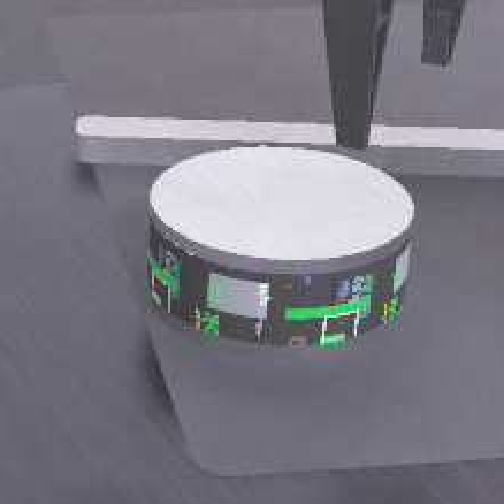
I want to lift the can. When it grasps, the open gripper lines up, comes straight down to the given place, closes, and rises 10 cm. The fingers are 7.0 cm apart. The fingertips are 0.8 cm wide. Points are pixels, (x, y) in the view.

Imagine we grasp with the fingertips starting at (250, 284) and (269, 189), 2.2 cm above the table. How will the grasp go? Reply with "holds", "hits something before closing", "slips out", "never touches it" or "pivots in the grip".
hits something before closing
